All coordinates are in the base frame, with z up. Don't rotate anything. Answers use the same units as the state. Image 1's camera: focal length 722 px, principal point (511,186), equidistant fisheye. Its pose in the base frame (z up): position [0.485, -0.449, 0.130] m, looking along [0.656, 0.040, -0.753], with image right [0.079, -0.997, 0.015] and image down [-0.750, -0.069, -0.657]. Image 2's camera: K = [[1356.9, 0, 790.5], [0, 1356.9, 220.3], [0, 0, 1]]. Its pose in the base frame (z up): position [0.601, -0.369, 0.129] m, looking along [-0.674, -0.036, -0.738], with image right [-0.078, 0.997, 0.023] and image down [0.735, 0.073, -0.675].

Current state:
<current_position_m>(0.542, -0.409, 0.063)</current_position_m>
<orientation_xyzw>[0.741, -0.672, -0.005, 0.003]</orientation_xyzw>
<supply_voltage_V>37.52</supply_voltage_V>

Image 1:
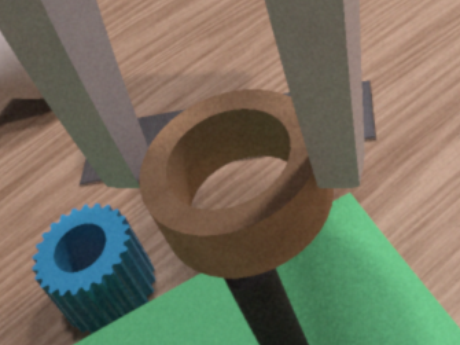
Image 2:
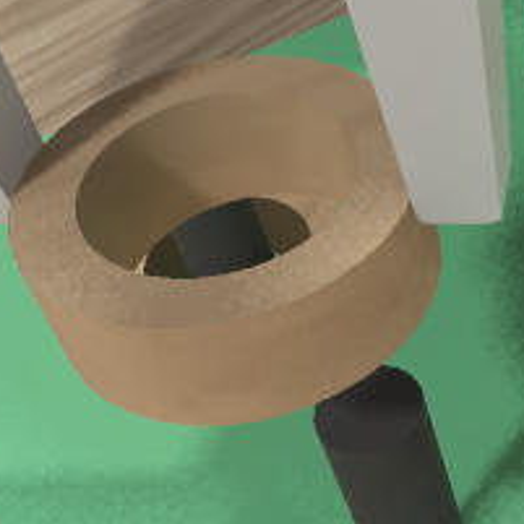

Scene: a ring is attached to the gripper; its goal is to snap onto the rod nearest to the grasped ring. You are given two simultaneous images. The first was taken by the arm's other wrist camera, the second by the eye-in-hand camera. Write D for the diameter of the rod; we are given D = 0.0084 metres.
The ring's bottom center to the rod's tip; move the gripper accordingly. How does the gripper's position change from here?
(-0.001, 0.004, -0.016)
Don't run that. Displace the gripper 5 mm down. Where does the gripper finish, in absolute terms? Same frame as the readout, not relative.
(0.542, -0.409, 0.058)
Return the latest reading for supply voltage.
37.52 V
